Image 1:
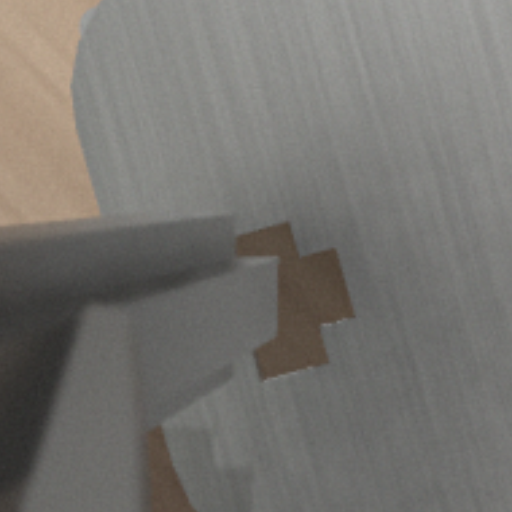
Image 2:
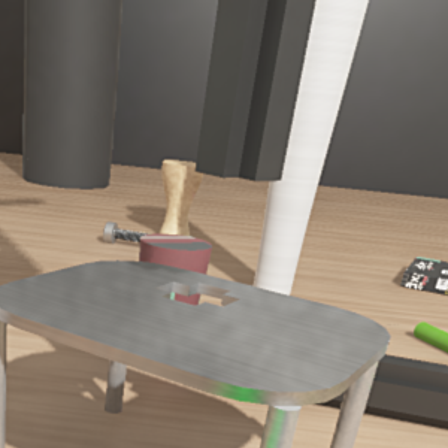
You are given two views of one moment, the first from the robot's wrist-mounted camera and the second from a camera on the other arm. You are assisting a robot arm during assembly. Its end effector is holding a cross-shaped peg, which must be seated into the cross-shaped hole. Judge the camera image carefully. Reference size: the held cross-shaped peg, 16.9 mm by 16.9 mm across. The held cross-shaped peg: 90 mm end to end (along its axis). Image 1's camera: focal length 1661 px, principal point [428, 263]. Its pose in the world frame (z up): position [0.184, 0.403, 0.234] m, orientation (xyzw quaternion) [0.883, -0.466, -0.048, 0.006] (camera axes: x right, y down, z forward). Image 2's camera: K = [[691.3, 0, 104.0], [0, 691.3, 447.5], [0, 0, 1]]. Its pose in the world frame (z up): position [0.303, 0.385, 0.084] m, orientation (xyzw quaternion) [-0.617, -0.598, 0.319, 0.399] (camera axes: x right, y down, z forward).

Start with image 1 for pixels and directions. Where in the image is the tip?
[195, 294]
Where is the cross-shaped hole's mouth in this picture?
[274, 302]
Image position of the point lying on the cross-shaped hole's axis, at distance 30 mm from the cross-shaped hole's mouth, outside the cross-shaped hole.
[223, 325]
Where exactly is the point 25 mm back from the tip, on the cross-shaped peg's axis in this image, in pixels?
[133, 315]
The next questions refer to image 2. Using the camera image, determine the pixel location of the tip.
[237, 174]
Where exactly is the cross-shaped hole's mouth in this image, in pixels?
[197, 293]
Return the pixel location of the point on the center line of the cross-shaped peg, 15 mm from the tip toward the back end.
[250, 93]
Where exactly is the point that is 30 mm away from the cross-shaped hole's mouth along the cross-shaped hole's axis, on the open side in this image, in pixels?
[218, 149]
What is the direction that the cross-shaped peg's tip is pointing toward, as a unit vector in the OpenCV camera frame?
[-0.08, 0.87, 0.48]
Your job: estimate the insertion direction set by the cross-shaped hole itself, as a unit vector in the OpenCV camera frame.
[-0.08, 0.87, 0.48]
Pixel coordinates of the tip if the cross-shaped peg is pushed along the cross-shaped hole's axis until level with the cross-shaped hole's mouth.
[217, 295]
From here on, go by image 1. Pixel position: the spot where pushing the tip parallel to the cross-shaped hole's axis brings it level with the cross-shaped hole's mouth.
[243, 278]
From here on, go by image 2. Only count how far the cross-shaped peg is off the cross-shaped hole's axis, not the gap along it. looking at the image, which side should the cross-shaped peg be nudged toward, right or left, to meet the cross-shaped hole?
left
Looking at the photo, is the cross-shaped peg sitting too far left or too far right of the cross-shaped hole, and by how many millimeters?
Too far right, 4.5 mm
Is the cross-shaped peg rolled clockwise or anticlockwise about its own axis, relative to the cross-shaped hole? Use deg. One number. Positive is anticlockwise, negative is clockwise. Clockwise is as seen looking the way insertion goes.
-17
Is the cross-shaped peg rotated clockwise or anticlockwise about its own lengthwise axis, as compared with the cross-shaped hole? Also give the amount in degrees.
17 degrees clockwise
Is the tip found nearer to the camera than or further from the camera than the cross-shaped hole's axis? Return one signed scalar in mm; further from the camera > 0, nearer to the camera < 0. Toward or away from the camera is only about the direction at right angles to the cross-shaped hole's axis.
1.0
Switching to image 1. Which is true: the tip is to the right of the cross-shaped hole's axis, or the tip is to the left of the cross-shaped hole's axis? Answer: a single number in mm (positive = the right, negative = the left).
-3.7
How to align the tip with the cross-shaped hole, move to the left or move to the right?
right
